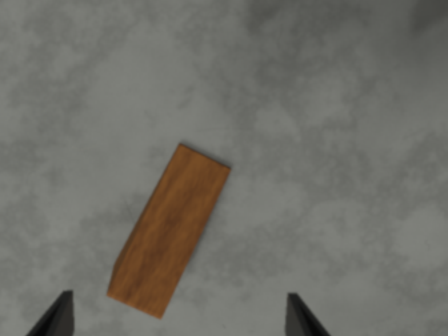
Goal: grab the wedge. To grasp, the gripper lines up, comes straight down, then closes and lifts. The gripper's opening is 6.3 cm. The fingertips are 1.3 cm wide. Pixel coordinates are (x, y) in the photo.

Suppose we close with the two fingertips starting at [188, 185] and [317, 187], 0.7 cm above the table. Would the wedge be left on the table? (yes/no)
yes
